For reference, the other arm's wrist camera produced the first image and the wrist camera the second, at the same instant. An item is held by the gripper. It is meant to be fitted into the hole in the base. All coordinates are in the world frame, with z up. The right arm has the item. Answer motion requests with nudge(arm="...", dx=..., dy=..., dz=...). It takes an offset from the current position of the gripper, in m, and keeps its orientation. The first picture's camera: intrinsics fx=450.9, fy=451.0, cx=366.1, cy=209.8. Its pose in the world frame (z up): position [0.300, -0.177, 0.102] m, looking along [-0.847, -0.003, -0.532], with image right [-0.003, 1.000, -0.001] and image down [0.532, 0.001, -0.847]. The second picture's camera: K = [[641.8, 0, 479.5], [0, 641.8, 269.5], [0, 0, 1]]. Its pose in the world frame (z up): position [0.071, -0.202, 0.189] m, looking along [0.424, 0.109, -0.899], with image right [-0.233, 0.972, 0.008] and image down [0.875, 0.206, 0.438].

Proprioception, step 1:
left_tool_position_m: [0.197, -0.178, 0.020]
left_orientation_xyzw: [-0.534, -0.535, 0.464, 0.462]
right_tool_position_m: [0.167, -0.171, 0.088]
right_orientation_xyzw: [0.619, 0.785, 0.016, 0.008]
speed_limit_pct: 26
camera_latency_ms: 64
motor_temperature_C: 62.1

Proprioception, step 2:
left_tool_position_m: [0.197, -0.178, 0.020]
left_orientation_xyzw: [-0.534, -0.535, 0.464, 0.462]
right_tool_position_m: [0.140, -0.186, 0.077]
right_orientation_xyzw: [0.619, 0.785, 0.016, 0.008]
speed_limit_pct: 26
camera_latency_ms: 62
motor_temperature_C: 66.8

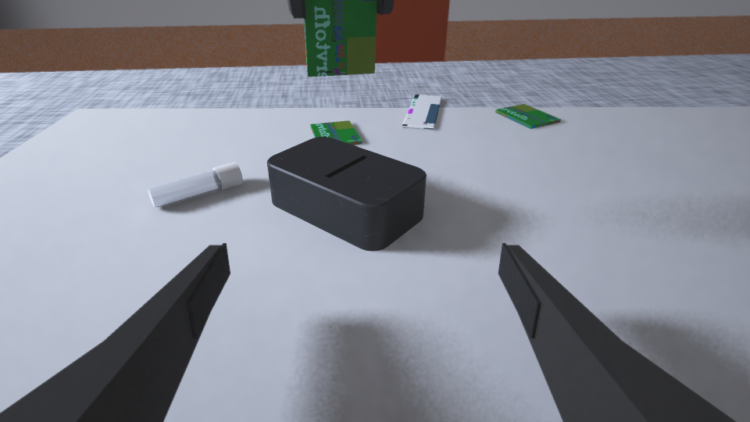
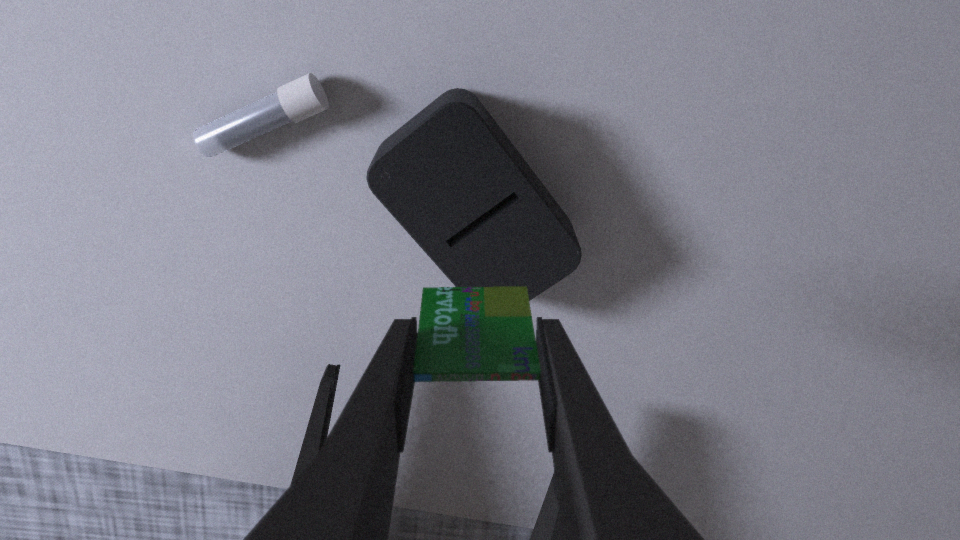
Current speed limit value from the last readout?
26%
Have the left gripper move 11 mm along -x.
nudge(arm="left", dx=-0.011, dy=0.000, dz=0.000)
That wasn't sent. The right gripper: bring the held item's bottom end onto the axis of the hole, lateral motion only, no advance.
nudge(arm="right", dx=-0.003, dy=0.001, dz=0.000)
